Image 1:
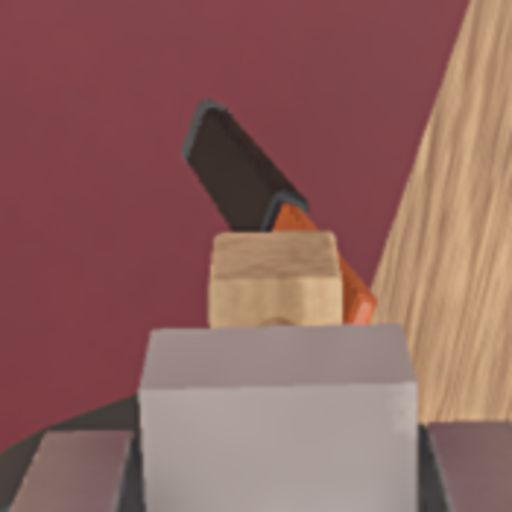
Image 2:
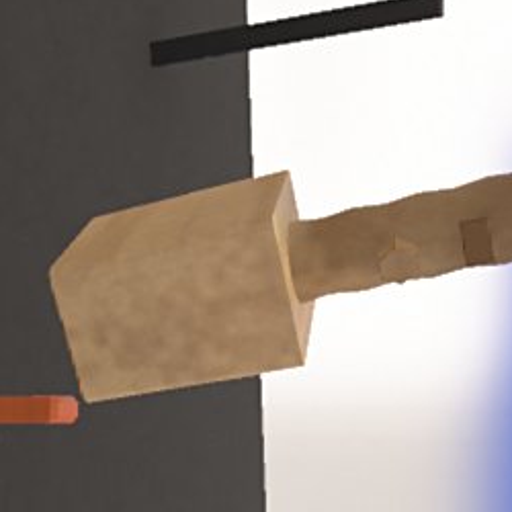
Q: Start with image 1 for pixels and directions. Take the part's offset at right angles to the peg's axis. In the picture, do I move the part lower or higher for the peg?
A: Move it lower in the picture.
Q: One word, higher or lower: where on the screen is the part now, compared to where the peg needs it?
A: higher
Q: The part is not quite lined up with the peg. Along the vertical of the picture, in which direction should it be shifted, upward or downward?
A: Downward
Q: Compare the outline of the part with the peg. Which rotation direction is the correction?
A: Clockwise
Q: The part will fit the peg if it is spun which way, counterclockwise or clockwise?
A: clockwise
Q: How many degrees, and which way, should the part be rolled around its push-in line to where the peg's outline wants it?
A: 23° clockwise.
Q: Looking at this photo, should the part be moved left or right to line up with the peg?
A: It should be moved right.
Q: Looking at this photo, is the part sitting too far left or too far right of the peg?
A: It's sitting too far left.
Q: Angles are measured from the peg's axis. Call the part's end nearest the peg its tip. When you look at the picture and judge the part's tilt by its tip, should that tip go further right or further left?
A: The tip should go further left.
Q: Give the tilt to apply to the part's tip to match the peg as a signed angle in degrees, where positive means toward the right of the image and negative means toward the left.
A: -10°
